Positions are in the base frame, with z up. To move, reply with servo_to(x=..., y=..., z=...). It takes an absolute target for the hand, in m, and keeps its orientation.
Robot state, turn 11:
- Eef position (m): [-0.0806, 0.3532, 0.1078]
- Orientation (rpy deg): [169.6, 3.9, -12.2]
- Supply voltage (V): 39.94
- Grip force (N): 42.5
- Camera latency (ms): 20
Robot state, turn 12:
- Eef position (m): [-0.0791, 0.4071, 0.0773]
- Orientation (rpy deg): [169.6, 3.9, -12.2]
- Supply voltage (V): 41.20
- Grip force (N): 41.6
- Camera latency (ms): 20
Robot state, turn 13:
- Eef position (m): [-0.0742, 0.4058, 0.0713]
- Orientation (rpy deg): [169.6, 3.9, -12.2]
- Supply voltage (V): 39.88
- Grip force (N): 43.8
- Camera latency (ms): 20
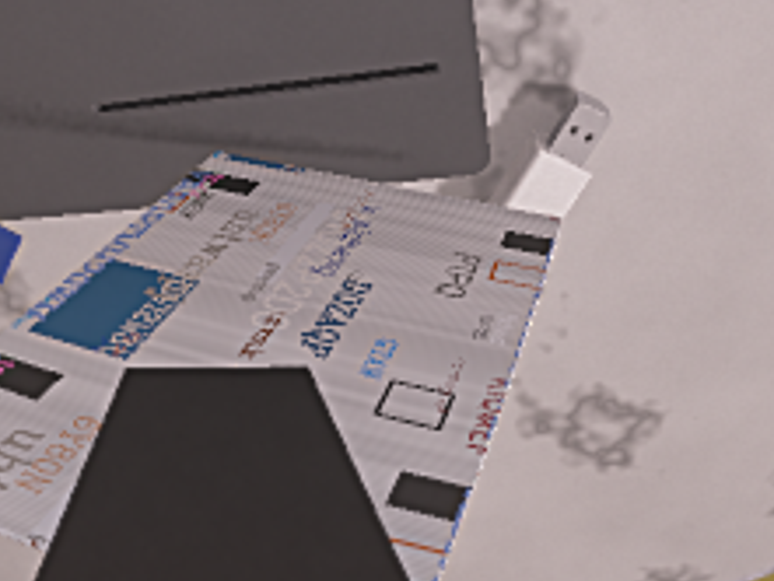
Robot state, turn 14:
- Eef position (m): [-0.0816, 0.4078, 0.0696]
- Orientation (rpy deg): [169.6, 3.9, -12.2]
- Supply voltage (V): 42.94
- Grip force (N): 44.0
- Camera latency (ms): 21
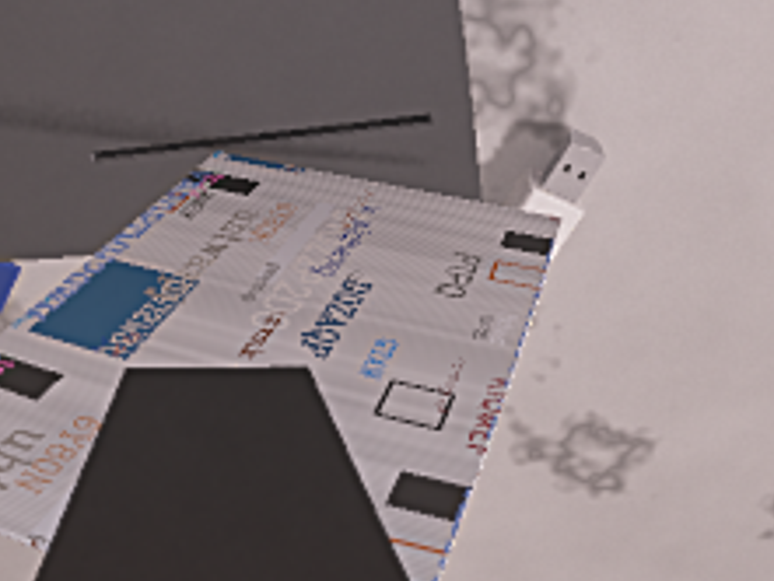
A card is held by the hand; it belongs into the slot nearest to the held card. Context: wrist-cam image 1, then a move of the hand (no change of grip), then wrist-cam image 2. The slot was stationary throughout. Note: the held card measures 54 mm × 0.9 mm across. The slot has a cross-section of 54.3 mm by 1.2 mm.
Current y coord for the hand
0.4078
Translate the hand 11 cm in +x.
servo_to(x=0.0284, y=0.4078, z=0.0696)
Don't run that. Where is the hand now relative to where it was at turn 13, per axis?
[-0.0074, 0.0020, -0.0017]
